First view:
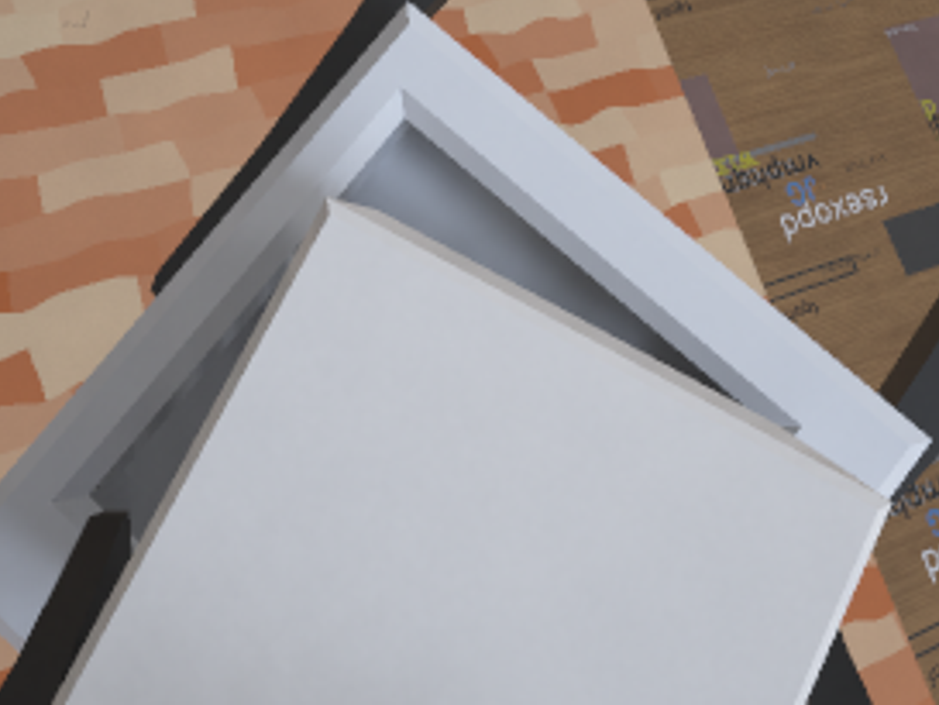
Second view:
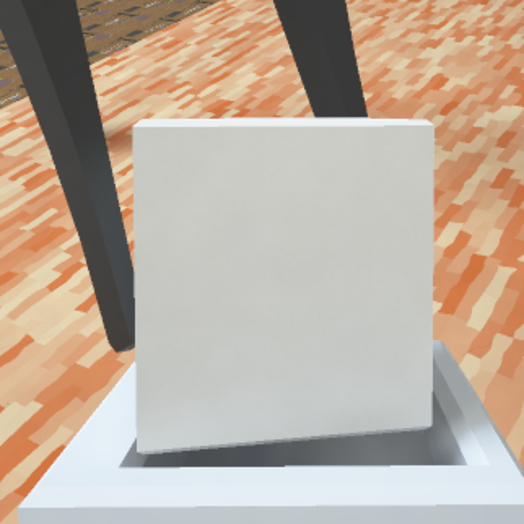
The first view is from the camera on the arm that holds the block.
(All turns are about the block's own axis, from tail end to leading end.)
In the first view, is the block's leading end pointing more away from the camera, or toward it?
Away
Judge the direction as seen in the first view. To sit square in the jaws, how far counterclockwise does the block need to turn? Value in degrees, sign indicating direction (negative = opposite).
28
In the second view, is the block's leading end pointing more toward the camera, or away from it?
Away
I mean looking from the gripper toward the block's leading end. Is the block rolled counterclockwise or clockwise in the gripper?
Clockwise
